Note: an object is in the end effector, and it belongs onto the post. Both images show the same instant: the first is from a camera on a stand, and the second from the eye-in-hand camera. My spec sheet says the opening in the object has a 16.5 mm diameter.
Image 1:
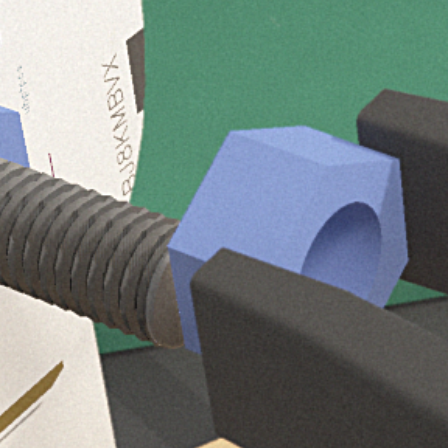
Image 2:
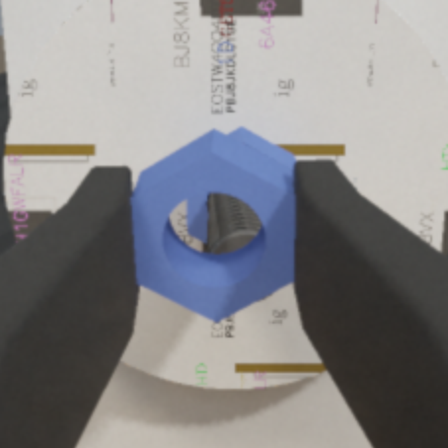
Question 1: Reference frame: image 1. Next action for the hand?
Shift the object 8.5 mm down in the image and 16.5 mm farther from the camera. Then push it straight on.
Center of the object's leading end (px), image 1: (243, 235)
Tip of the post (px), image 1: (189, 291)
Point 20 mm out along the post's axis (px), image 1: (322, 340)
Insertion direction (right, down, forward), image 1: [-0.84, -0.32, 0.43]
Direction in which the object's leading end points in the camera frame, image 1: [-0.83, -0.34, 0.44]
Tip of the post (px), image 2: (246, 269)
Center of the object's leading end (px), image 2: (216, 210)
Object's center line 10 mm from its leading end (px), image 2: (214, 232)
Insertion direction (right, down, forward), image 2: [-0.01, -0.39, 0.92]
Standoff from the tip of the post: 14.5 mm
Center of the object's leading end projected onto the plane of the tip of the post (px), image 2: (216, 183)
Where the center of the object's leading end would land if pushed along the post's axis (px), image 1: (143, 199)

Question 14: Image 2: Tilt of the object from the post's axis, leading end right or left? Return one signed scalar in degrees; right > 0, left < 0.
1

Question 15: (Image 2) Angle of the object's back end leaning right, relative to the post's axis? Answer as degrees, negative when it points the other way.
-1

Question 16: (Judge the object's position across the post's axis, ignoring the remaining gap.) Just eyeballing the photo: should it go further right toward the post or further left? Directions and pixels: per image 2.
It should go further right.

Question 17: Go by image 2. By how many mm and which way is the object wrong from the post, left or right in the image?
5.1 mm left
